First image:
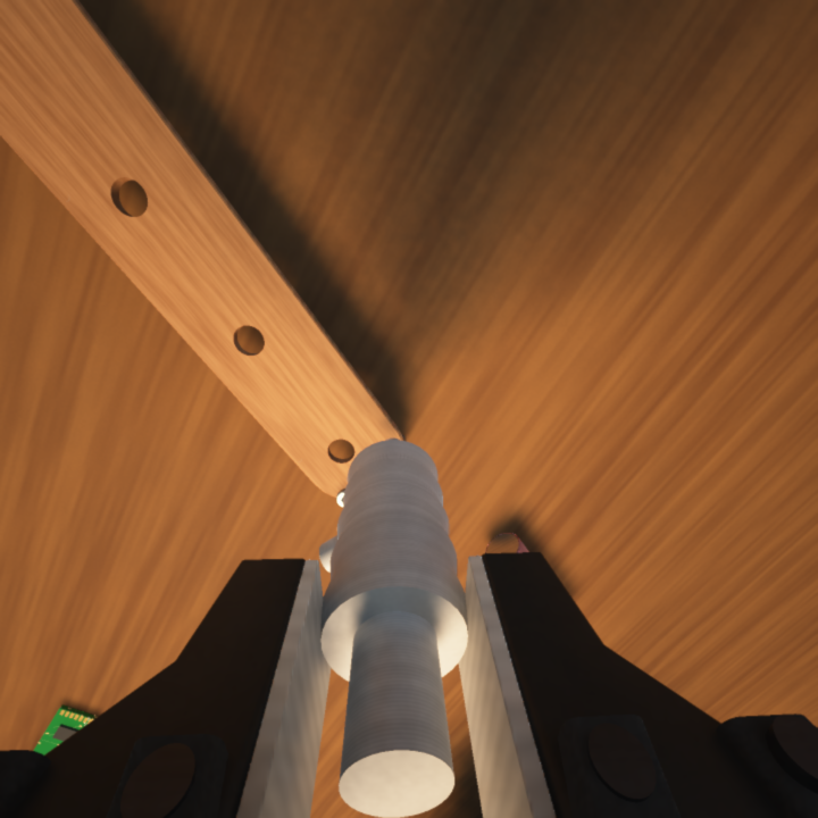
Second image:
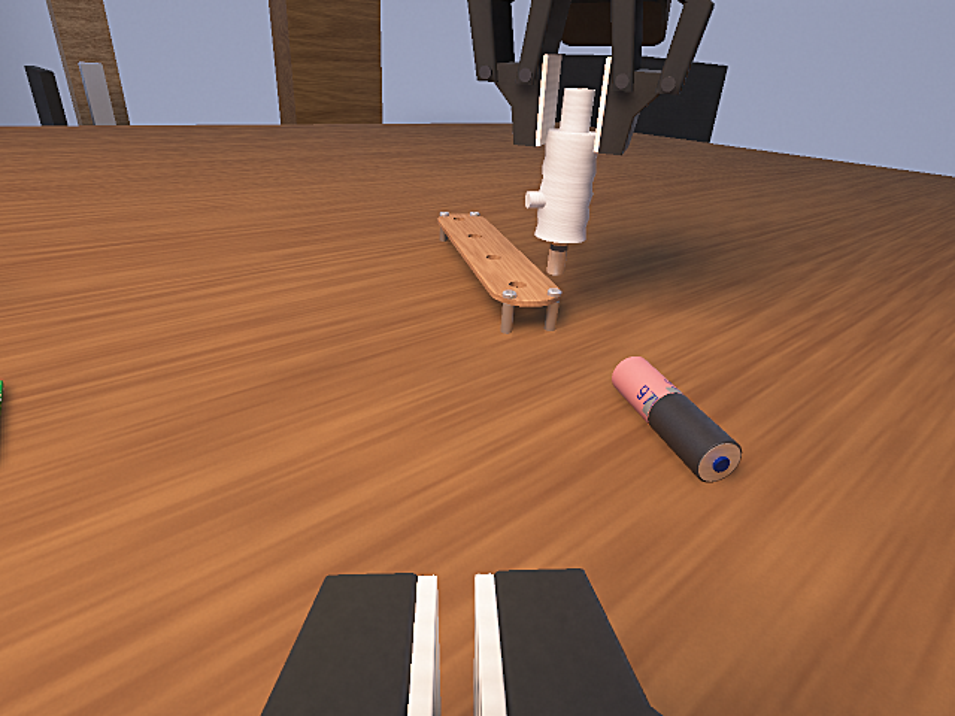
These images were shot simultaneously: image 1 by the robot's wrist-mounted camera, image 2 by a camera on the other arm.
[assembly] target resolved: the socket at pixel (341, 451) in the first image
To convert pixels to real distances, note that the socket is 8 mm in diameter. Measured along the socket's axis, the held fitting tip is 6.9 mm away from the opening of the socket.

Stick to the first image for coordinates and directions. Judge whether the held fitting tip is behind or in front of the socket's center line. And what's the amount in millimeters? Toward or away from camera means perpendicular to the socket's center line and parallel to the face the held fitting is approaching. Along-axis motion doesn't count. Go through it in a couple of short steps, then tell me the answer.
The first image: tip at (392, 449), socket at (341, 451)
The second image: tip at (555, 272), socket at (517, 284)
Let g be the gap along the axis, d the offset away from the first image's camera, and s the offset to the right in the first image
s ≈ 14.3 mm
In the first image it looks -3.8 mm out along the axis: 0.47 g + 0.87 d - 0.12 s = -3.8
In the second image it looks 6.5 mm out along the axis: 0.94 g - 0.31 d - 0.13 s = 6.5
Solving: g = 6.9 mm, d = -6.1 mm
=> in front, 6.1 mm
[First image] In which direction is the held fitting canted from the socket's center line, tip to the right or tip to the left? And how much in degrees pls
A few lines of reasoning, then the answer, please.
Tip at (392, 449)
50 mm back along its center line: (394, 601)
If it were straight, that would be at (393, 601)
The difference has a component of 1.2 px to the right
At about 6.59 px/mm, that's 1.2 / 6.59 = 0.2 mm
Its tail end leans asin(0.2 / 50) = 0° that way
=> 0°
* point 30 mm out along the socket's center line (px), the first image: (324, 514)
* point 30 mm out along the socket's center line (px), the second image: (524, 216)
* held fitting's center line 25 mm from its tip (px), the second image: (563, 214)
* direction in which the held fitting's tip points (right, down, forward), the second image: [-0.06, 0.88, 0.46]
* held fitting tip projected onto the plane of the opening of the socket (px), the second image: (553, 287)
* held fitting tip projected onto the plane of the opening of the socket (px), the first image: (392, 438)
